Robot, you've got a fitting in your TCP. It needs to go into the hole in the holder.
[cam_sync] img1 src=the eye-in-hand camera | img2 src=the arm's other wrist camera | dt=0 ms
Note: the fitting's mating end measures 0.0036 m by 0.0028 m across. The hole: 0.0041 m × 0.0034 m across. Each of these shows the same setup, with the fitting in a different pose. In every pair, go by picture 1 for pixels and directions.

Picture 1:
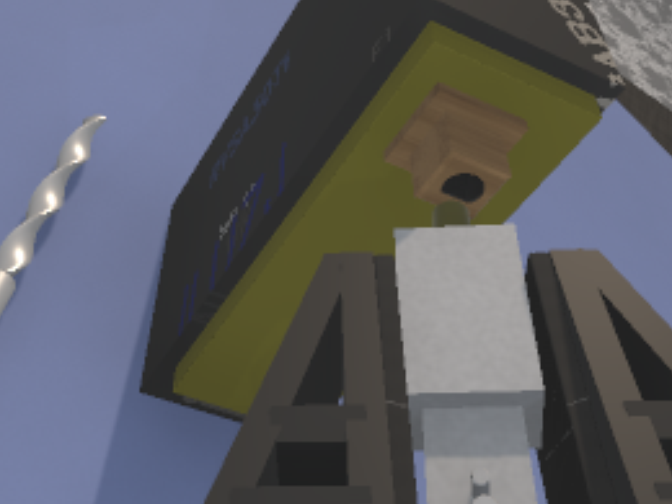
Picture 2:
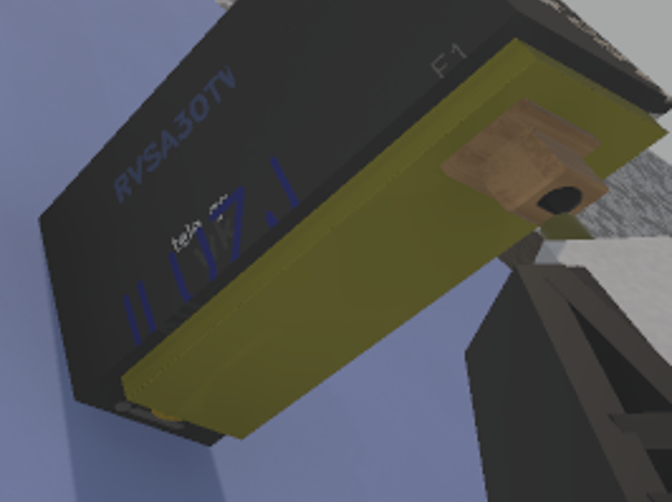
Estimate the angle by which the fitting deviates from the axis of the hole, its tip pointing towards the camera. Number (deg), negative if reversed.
-2
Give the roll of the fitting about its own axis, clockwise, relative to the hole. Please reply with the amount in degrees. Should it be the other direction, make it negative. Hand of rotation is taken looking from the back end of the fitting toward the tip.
-34
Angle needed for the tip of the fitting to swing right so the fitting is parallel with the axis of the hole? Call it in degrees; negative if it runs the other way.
-2
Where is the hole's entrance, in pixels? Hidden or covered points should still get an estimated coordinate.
[462, 189]
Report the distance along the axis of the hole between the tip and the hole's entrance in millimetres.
3 mm

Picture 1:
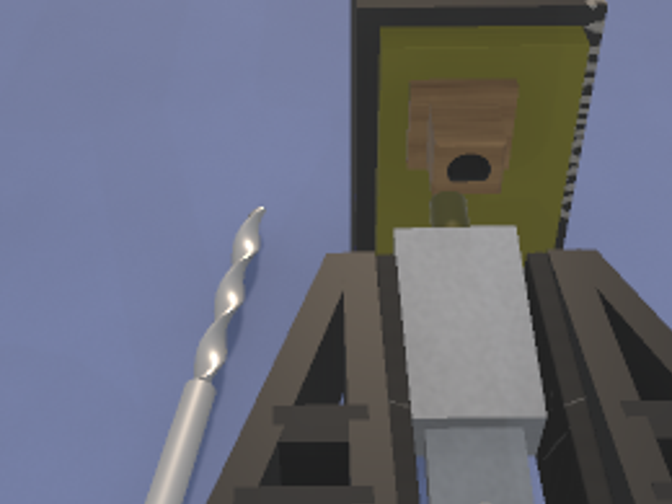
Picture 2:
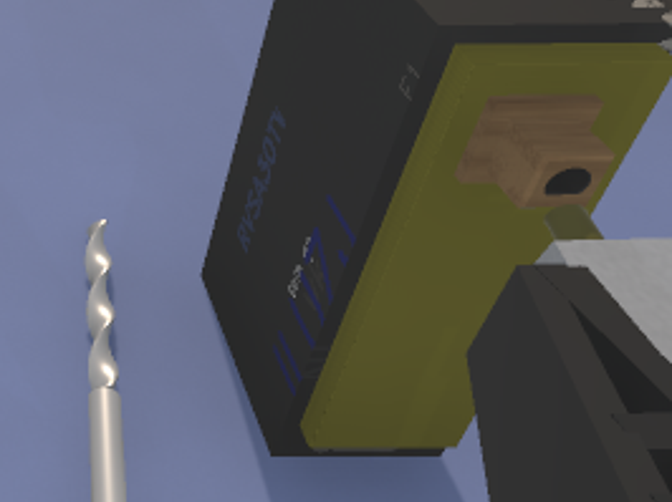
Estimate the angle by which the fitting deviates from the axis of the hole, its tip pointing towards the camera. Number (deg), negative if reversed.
11
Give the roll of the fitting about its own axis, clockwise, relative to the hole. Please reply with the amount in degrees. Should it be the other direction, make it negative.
-2
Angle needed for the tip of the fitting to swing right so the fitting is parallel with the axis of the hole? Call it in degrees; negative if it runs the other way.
-2
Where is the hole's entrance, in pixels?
[468, 170]
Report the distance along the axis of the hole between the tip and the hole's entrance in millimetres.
4 mm

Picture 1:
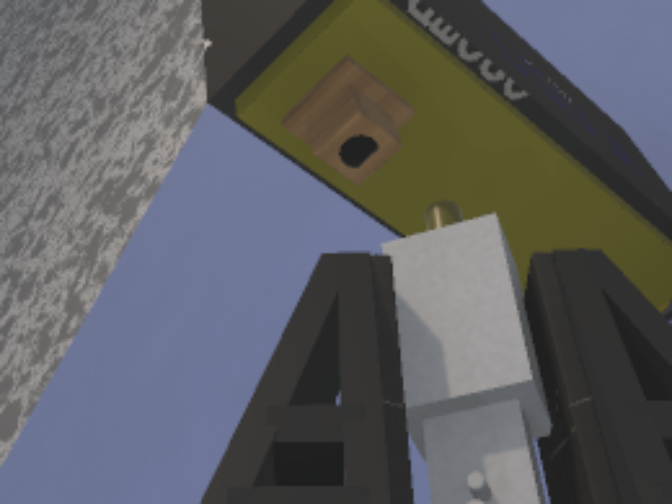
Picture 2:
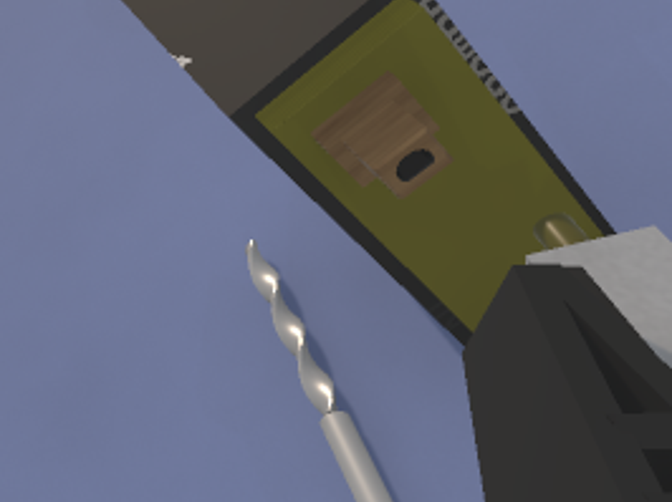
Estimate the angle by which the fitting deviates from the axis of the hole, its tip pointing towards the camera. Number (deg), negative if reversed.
4
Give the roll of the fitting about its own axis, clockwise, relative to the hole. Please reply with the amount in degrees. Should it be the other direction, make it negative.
25
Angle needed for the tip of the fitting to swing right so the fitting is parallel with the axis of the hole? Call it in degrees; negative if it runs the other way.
-9
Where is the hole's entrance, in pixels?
[359, 151]
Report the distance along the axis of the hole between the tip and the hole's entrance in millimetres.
12 mm
